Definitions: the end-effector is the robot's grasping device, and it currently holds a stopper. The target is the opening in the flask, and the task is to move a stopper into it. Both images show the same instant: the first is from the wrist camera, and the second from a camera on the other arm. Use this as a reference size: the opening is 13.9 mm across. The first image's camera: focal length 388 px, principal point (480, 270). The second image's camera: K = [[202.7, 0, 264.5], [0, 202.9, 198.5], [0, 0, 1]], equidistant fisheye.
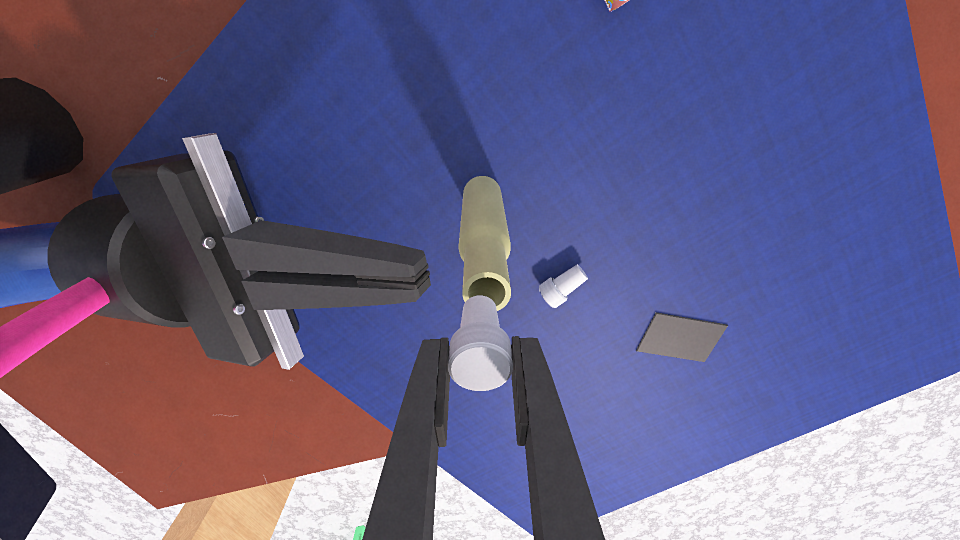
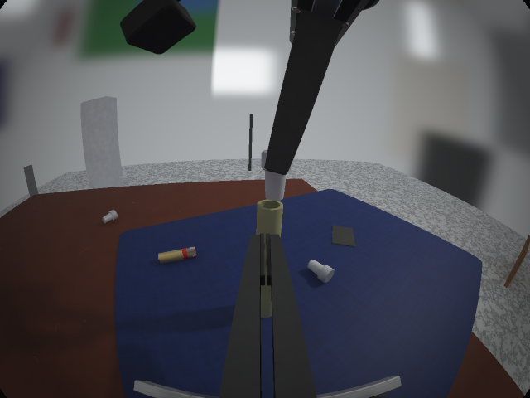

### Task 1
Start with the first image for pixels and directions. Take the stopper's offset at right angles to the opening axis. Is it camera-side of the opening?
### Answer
No.
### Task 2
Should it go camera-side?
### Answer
Yes.
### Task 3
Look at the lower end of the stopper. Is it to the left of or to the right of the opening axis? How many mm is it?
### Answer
Left, 2.7 mm
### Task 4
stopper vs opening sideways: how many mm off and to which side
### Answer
2.7 mm, left
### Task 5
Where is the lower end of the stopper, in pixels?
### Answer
(479, 309)
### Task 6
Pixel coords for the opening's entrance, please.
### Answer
(486, 293)
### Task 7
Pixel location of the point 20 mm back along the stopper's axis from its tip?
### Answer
(480, 346)
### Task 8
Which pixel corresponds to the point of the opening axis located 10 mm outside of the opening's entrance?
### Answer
(487, 308)
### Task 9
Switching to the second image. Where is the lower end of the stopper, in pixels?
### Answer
(274, 197)
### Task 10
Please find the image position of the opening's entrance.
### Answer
(270, 204)
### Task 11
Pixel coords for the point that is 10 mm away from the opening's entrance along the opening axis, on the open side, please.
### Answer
(270, 190)
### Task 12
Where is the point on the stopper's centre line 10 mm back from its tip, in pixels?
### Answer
(275, 182)
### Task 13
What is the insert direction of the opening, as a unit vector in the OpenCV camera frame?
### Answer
[-0.04, 0.93, 0.38]
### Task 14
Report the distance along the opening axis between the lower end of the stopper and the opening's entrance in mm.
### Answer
6.5 mm
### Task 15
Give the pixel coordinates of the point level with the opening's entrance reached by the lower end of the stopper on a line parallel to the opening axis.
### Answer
(273, 206)
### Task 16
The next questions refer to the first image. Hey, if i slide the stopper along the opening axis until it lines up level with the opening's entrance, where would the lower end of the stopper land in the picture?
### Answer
(479, 299)
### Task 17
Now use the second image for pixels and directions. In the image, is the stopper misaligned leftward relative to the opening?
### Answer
No
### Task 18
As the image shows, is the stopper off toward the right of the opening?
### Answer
Yes
